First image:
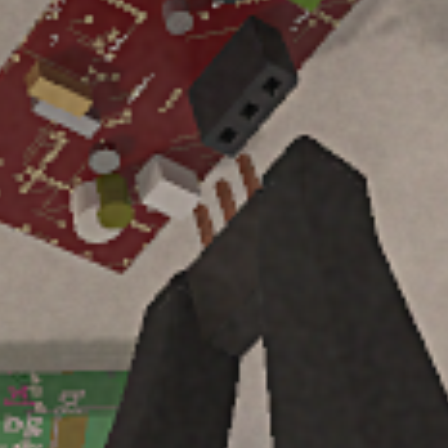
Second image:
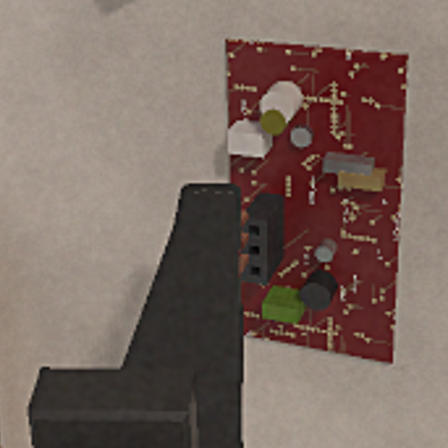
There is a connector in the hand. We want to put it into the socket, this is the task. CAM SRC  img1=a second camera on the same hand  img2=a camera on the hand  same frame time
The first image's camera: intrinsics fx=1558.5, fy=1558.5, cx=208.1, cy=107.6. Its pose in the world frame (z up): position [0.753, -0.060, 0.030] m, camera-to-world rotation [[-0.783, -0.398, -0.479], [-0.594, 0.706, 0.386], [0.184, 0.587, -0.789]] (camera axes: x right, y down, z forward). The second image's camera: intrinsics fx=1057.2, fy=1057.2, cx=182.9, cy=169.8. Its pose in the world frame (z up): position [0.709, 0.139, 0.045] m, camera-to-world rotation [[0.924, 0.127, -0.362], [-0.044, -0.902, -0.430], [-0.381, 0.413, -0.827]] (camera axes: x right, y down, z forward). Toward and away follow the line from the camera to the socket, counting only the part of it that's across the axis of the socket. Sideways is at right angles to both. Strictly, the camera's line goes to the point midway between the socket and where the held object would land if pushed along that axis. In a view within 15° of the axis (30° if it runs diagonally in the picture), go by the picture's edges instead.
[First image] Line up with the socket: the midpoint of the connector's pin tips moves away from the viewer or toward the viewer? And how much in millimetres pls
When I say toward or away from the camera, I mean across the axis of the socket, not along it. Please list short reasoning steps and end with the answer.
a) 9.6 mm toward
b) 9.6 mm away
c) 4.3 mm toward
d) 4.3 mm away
The first image: leading end at [221, 183], socket at [250, 111]
The second image: leading end at [245, 236], socket at [253, 251]
Let g be the gap along the axis, d the offset away from the first image's camera, and s the offset to the right in the first image
s ≈ -7.1 mm
In the first image it looks 8.1 mm out along the axis: 0.62 g + 0.78 d + 0.02 s = 8.1
In the second image it looks -3.3 mm across the axis (right is positive): -0.99 d - 0.14 s = -3.3
Solving: g = 7.8 mm, d = 4.3 mm
So: c
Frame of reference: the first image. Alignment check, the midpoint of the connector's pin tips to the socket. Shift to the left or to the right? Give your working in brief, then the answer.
Leading end at [221, 183], socket at [250, 111]
Gap along the axis ≈ 7.9 mm
Pushed straight in, it lands at [210, 149]
Its miss has a component of 49.4 px to the left
Scale that way ≈ 6.96 px/mm
Offset = 49.4 / 6.96 = 7.1 mm
So: Right
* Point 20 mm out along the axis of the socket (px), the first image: [281, 200]
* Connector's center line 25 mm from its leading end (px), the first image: [259, 303]
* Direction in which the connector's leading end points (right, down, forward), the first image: [-0.19, -0.58, 0.79]
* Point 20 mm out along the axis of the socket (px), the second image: [221, 298]
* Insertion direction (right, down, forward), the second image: [0.38, -0.41, 0.83]
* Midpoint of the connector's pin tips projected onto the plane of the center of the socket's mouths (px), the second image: [257, 218]
